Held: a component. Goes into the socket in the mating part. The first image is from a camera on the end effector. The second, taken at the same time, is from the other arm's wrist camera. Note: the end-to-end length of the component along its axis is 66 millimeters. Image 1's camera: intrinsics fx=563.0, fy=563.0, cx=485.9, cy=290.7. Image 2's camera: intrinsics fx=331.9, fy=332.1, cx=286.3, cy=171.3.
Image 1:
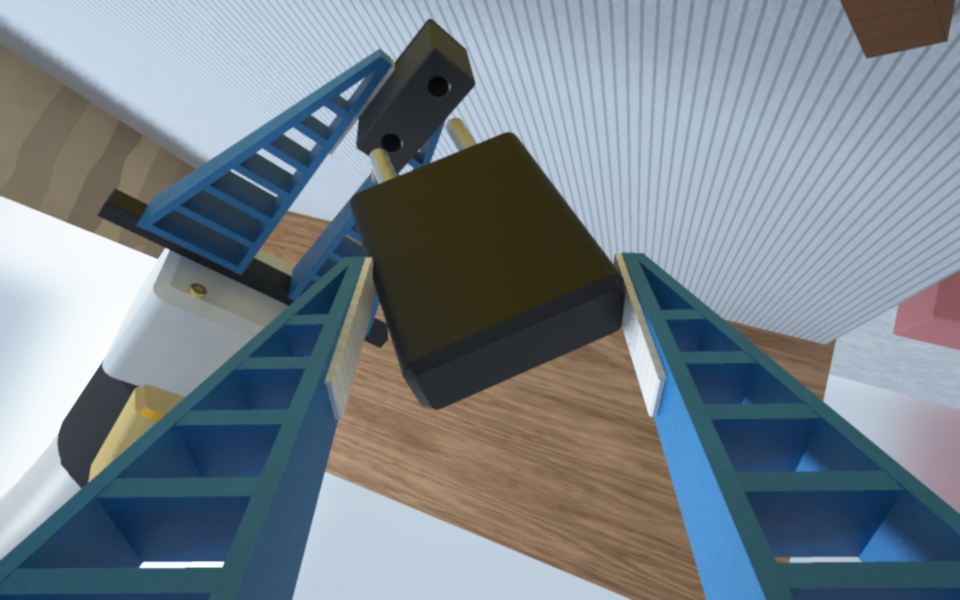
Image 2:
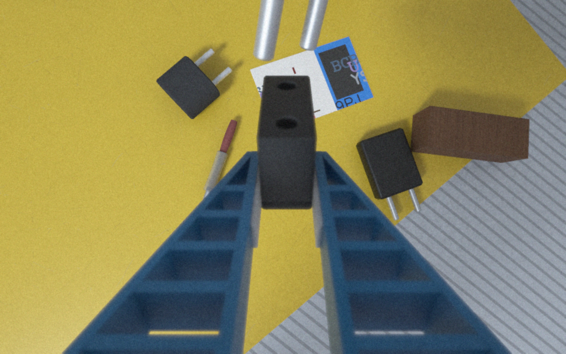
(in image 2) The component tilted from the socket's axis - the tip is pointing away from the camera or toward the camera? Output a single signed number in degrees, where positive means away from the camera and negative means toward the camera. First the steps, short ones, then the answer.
Tip at (287, 52)
10 mm back along its center line: (296, 6)
If it were straight, that would be at (287, 6)
The difference has a component of 1.3 px away from the camera
At about 1.29 px/mm, that's 1.3 / 1.29 = 1.0 mm
Its rear end leans asin(1.0 / 10) = 6° that way, so its tip points toward the camera
So: -6

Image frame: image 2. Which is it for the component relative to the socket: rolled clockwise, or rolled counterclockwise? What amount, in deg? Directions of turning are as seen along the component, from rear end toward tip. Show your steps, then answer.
Across its tip, its midline runs from (279, 50) to (294, 55)
Matched to the socket, that would run from (278, 51) to (296, 54)
So it's rolled about 34° clockwise
So: clockwise, 34 deg

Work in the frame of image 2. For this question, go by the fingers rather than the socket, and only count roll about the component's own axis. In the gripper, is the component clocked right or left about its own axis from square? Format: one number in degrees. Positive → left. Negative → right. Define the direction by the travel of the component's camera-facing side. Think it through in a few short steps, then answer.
Across its tip, its midline runs from (279, 50) to (294, 55)
Square in the fingers, that would run from (281, 49) to (293, 56)
So it's rolled about 12° right
So: -12

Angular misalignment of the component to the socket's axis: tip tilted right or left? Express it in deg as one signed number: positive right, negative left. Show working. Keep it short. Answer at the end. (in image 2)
Tip at (287, 52)
10 mm back along its center line: (296, 6)
If it were straight, that would be at (287, 6)
The difference has a component of 9.6 px right
At about 4.7 px/mm, that's 9.6 / 4.7 = 2.0 mm
Its rear end leans asin(2.0 / 10) = 12° that way, so its tip points left
So: -12

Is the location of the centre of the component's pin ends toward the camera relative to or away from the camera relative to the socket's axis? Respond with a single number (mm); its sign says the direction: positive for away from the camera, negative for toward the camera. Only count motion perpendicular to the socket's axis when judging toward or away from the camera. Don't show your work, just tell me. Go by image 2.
0.0
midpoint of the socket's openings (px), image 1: (414, 116)
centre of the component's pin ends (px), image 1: (416, 140)
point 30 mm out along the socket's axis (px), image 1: (418, 179)
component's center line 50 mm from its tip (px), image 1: (489, 284)
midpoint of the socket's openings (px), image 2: (286, 102)
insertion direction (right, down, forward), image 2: [0.00, 0.76, 0.65]
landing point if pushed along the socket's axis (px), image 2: (287, 102)
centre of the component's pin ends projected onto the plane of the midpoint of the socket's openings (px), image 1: (414, 116)
